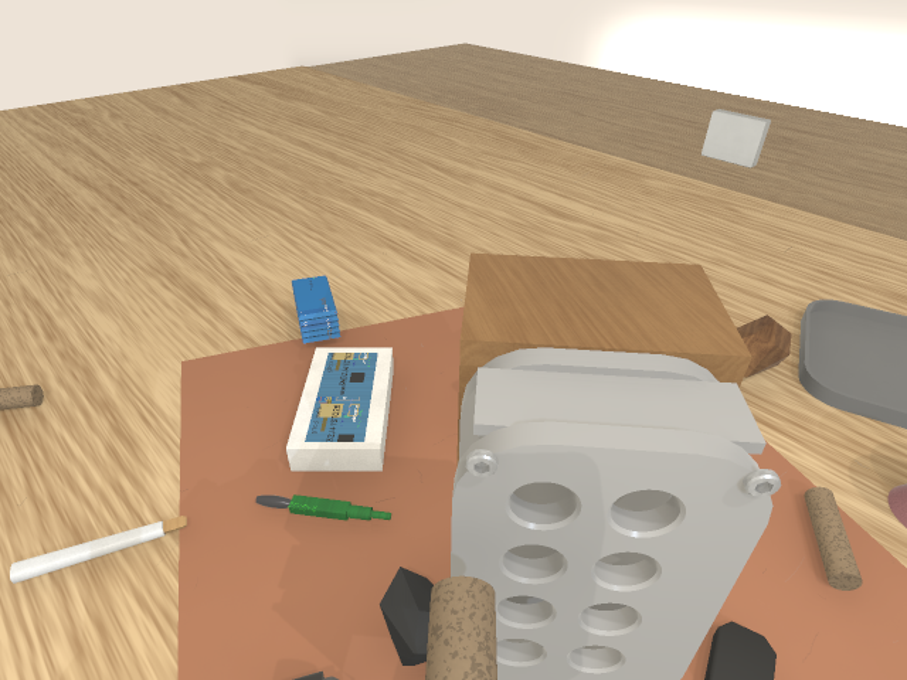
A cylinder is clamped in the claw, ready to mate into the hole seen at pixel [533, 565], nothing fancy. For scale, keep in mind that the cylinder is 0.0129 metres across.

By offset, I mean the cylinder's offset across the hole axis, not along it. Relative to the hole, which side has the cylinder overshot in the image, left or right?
Left
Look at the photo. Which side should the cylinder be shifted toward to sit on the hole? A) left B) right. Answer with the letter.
B
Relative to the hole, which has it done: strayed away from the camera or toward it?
toward
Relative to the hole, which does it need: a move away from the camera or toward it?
away
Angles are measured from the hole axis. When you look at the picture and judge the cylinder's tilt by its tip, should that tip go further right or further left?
The tip should go further right.
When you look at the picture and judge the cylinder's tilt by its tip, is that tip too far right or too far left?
The tip is too far left.
